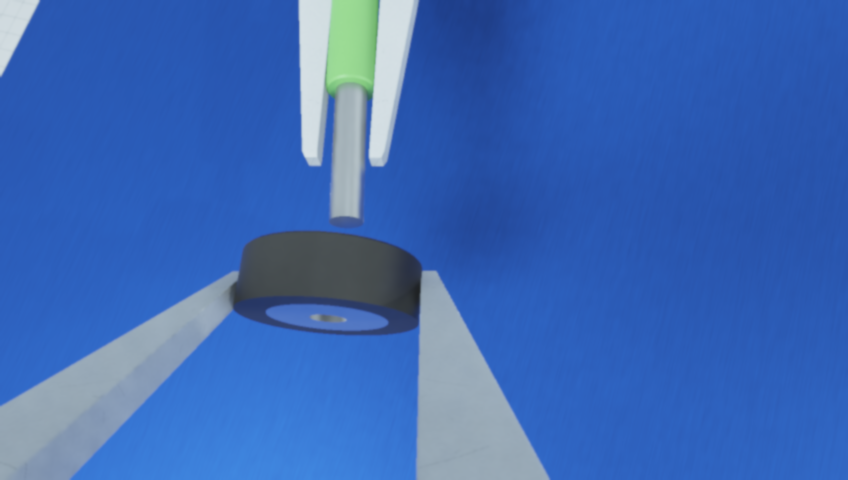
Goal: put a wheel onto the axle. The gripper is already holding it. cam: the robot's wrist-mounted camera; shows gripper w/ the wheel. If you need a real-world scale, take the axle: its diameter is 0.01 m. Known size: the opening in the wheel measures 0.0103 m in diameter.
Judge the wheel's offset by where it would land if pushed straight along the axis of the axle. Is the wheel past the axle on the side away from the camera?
Yes
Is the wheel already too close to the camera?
No
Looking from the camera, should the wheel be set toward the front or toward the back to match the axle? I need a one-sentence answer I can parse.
It should be set toward the front.
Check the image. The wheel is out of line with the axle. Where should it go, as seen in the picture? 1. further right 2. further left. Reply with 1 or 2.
1
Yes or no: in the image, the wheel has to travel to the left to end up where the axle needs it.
No
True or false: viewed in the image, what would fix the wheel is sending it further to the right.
True
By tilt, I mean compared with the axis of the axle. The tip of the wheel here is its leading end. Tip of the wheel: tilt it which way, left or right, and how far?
3.6° to the left
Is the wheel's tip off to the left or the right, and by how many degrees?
The right, 3.6°
